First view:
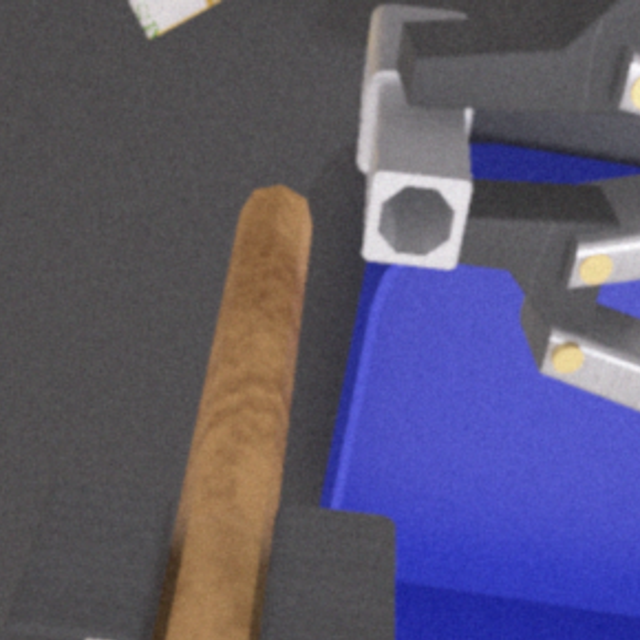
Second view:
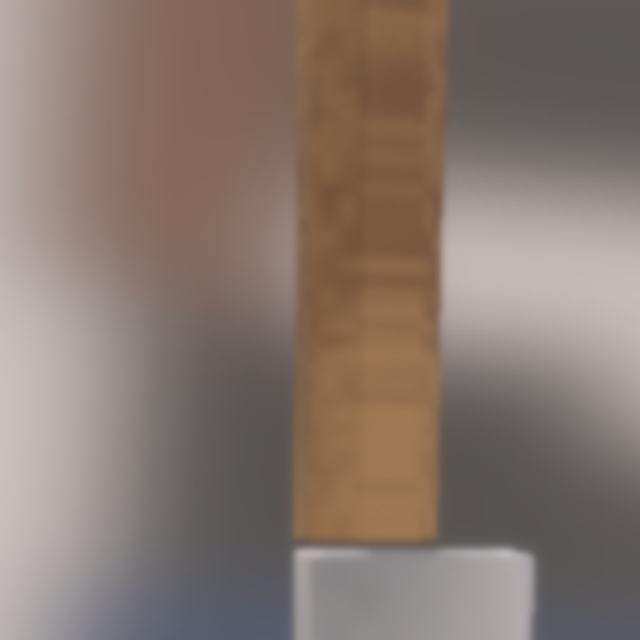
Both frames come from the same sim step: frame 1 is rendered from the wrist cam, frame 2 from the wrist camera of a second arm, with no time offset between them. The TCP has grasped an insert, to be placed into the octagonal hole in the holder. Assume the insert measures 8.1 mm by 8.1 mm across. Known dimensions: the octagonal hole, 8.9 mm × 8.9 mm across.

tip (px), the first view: (276, 217)
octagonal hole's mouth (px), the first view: (416, 221)
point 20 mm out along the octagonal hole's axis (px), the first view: (416, 311)
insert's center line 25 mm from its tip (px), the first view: (257, 332)
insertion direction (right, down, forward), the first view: [0.07, -0.71, 0.70]
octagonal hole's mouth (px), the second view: (408, 553)
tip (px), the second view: (364, 540)
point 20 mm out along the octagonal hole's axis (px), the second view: (415, 144)
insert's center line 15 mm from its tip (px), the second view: (368, 285)
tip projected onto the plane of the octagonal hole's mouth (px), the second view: (364, 543)
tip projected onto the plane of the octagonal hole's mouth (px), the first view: (276, 217)
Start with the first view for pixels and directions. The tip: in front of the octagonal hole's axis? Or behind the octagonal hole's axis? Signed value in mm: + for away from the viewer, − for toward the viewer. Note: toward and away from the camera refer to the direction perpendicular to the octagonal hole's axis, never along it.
0.7
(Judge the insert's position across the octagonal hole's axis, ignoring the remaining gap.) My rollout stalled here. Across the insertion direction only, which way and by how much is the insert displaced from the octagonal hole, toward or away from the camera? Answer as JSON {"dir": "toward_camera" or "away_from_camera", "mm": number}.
{"dir": "away_from_camera", "mm": 0.7}
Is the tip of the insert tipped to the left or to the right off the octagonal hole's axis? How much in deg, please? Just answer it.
0 degrees
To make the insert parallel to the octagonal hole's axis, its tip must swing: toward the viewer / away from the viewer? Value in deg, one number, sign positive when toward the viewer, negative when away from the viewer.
0
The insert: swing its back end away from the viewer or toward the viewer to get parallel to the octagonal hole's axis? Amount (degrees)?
0 degrees
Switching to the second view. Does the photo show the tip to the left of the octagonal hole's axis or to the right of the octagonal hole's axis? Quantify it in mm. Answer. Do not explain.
2.4 mm left
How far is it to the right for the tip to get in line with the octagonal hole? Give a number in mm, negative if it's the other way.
2.4
